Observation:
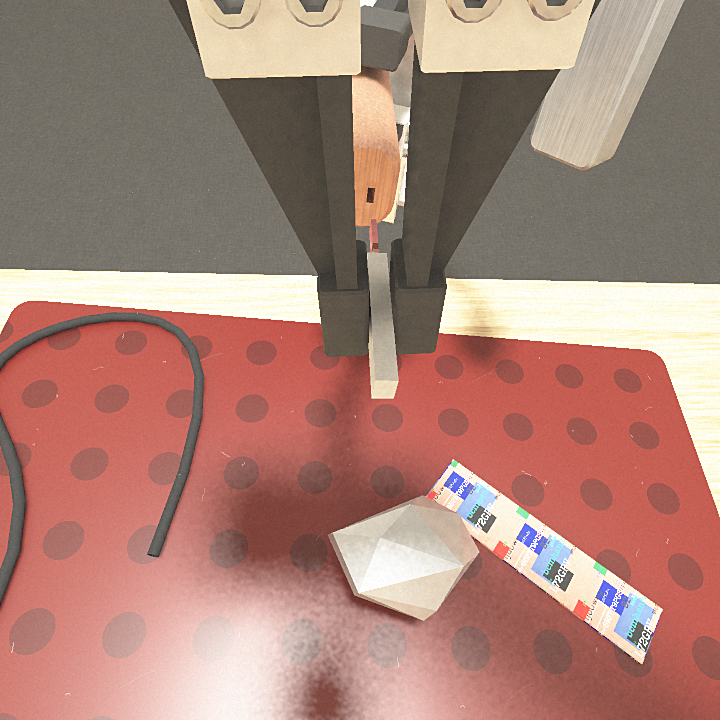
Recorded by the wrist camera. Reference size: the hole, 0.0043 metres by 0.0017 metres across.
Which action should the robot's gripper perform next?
It's lined up and straight, so push it straight in.

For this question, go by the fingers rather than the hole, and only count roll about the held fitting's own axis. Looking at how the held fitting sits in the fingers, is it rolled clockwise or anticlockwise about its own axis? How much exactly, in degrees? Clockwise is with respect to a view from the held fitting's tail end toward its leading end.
clockwise, 6°
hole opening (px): [370, 195]
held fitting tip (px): [372, 225]
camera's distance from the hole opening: 13.0 cm
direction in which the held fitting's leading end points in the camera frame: [-0.04, -0.83, 0.56]
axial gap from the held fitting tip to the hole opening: 10.5 mm
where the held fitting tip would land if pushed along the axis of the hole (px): [370, 195]
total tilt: 0°
